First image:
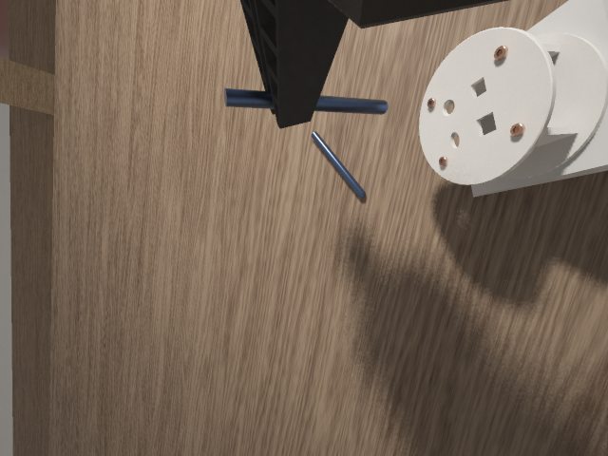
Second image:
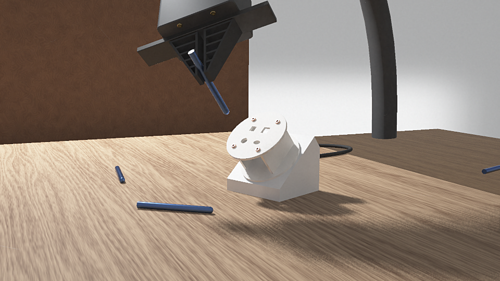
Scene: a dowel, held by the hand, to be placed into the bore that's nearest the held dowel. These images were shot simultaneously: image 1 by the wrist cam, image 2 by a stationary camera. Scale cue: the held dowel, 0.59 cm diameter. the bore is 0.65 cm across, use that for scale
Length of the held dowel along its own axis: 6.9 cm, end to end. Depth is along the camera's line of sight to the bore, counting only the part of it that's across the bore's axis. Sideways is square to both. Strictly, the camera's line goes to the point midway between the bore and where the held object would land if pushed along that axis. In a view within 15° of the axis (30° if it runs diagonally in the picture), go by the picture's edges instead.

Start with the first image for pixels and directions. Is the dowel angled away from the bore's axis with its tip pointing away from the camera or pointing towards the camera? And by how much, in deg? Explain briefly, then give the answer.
Tip at (387, 107)
50 mm back along its center line: (277, 100)
If it were straight, that would be at (276, 109)
The difference has a component of 1.2 px towards the camera
At about 0.68 px/mm, that's 1.2 / 0.68 = 1.8 mm
Its rear end leans asin(1.8 / 50) = 2° that way, so its tip points away from the camera
=> away, 2°

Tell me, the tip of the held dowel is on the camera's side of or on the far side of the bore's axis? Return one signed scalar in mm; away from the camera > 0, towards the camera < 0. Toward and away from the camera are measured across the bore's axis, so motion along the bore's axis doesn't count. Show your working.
The first image: tip at (387, 107), bore at (448, 107)
The second image: tip at (227, 113), bore at (244, 140)
Let g be the gap along the axis, d the offset away from the first image's camera, and s the offset downward in the first image
s ≈ -0.5 mm
In the first image it looks 24.2 mm out along the axis: 0.7 g + 0.71 d = 24.2
In the second image it looks 0.3 mm across the axis (right is positive): -0.99 d + 0.12 s = 0.3
Solving: g = 34.9 mm, d = -0.4 mm
=> -0.4

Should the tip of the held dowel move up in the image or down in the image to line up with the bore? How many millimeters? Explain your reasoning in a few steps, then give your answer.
Tip at (387, 107), bore at (448, 107)
Gap along the axis ≈ 35.0 mm
Pushed straight in, it lands at (449, 106)
Its miss has a component of 1.0 px up in the image
Scale that way ≈ 2.31 px/mm
Offset = 1.0 / 2.31 = 0.4 mm
=> down, 0.4 mm

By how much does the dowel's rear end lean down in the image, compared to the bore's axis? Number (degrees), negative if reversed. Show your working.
Tip at (387, 107)
50 mm back along its center line: (277, 100)
If it were straight, that would be at (276, 109)
The difference has a component of 8.8 px up in the image
At about 2.89 px/mm, that's 8.8 / 2.89 = 3.0 mm
Its rear end leans asin(3.0 / 50) = 3° that way, so its tip points down in the image
=> -3
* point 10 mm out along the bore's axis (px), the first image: (431, 108)
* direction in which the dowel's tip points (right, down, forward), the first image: [0.93, -0.11, 0.36]
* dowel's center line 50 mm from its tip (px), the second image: (201, 69)
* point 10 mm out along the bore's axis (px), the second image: (239, 133)
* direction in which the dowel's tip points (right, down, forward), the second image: [0.42, 0.74, 0.53]
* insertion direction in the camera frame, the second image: [0.43, 0.69, 0.58]
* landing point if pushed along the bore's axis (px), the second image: (244, 140)

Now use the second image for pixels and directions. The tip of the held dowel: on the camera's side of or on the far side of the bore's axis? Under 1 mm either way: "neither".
neither
